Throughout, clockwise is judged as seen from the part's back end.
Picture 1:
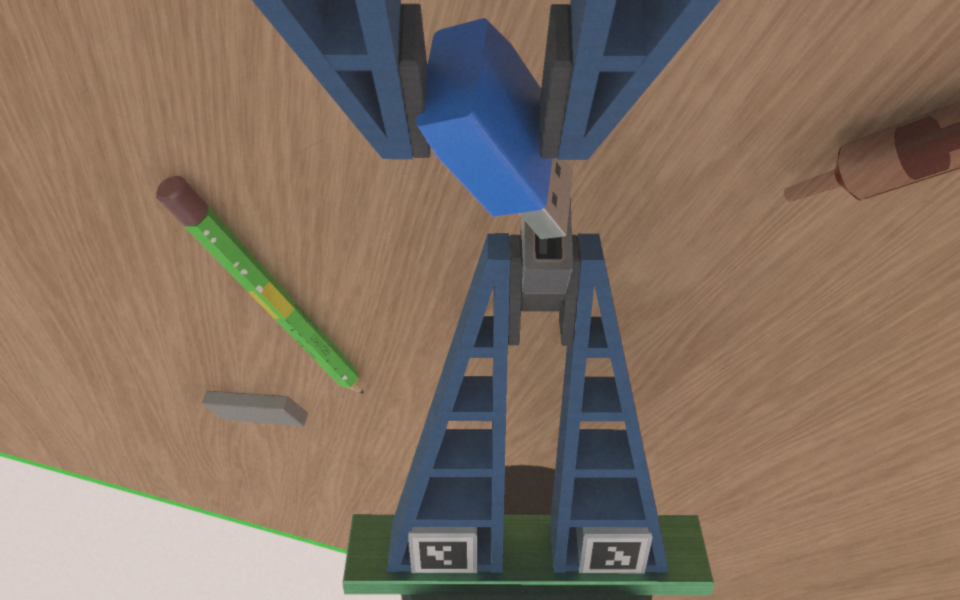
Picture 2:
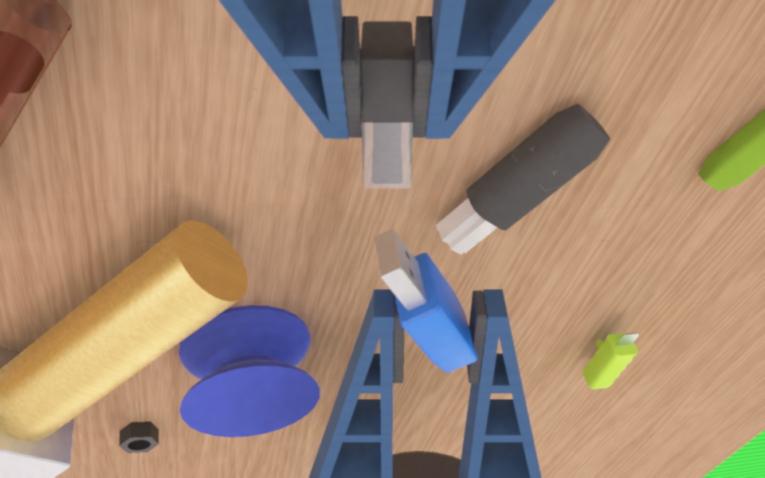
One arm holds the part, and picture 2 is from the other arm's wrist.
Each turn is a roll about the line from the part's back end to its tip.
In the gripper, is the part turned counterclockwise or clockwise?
Clockwise

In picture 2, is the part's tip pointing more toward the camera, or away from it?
Toward
